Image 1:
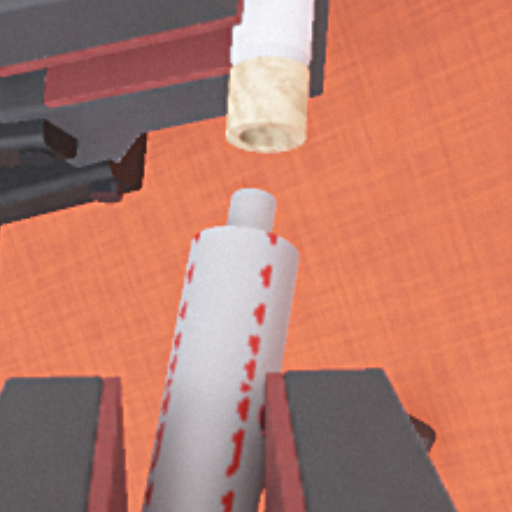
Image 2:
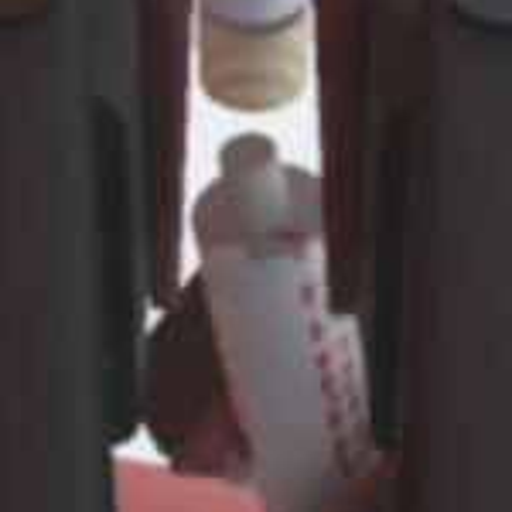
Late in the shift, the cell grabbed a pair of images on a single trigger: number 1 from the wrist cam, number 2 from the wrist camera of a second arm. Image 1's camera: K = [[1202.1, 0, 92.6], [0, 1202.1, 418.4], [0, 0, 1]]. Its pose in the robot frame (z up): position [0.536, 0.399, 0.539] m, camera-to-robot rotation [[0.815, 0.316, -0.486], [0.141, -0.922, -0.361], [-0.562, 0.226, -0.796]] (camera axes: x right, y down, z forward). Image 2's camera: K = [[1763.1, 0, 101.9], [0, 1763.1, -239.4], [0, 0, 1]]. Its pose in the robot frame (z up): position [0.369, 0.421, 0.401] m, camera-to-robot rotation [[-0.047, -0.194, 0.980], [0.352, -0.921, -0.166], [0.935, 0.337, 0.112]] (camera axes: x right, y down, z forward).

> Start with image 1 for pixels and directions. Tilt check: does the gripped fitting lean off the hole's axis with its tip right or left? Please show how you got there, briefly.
Tip at [254, 199]
20 mm back along its center line: [220, 393]
If it were straight, that would be at [241, 402]
The difference has a component of 21.1 px left
At about 10.82 px/mm, that's 21.1 / 10.82 = 2.0 mm
Its tail end leans asin(2.0 / 20) = 6° that way, so its tip points right
Answer: Right
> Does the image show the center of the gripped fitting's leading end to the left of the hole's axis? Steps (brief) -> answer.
Tip at [254, 199], hole at [265, 137]
Gap along the axis ≈ 5.9 mm
Pushed straight in, it lands at [258, 140]
Its miss has a component of 7.2 px left
Scale that way ≈ 10.4 px/mm
Offset = 7.2 / 10.4 = 0.7 mm
Answer: Yes
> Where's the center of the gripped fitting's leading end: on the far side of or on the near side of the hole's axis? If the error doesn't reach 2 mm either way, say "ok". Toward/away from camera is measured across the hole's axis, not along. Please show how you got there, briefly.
Image 1: tip at [254, 199], hole at [265, 137]
Image 2: tip at [247, 151], hole at [252, 76]
Let g be the gap along the axis, d the offset away from image 1's camera, and s the offset to the right in image 1
s ≈ -0.7 mm
In image 1 it looks 5.8 mm out along the axis: 0.93 g + 0.38 d = 5.8
In image 2 it looks -0.4 mm across the axis (right is positive): -0.88 d - 0.48 s = -0.4
Solving: g = 5.9 mm, d = 0.8 mm
Answer: ok
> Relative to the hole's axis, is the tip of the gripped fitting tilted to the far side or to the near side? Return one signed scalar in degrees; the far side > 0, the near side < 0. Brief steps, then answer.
If it were straight, the gripped fitting would be seen about 71° from end-on
It's seen about 63° from end-on
Its tail end leans 71 - 63 = 8° to the near side, so its tip points to the far side
Answer: 8
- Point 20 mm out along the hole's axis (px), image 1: [252, 339]
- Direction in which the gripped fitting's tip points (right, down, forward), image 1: [0.19, -0.94, 0.27]
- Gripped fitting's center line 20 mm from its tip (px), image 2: [291, 352]
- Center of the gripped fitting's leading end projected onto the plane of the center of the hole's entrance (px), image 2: [246, 86]
